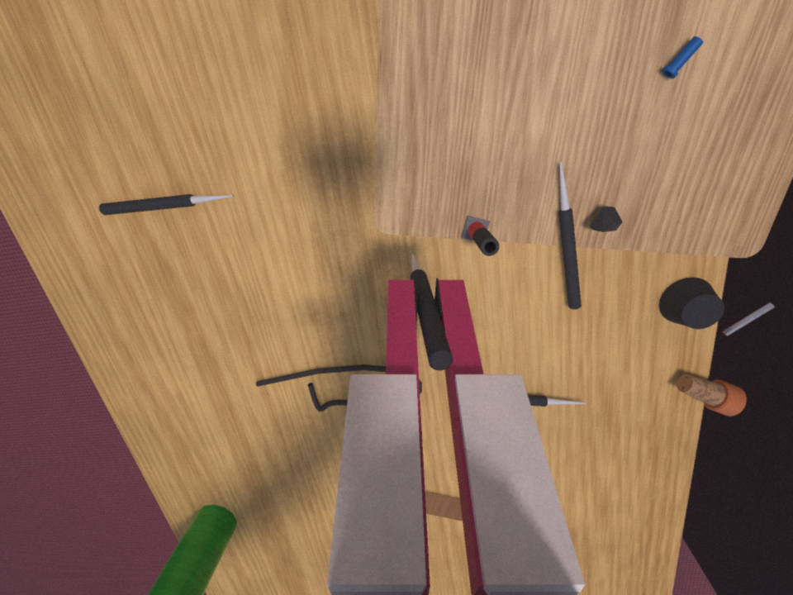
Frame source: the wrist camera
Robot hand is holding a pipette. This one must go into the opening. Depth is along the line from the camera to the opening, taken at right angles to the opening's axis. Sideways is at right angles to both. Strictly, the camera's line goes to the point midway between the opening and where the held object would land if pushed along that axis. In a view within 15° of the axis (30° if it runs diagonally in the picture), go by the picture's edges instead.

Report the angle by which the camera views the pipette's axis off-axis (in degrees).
22
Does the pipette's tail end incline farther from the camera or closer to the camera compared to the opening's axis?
farther
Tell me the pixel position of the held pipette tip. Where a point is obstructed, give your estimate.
(412, 254)
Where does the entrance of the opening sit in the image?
(490, 247)
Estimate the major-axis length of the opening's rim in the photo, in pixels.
12
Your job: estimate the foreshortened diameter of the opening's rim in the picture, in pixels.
11
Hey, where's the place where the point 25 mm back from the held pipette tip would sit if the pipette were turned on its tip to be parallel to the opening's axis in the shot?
(414, 270)
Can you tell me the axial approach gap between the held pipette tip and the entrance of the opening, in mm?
7.3
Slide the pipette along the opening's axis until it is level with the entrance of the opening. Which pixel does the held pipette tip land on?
(411, 250)
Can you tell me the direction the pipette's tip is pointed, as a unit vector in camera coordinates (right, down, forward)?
[-0.06, -0.46, 0.89]
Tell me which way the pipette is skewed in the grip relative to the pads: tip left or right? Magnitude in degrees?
4° left
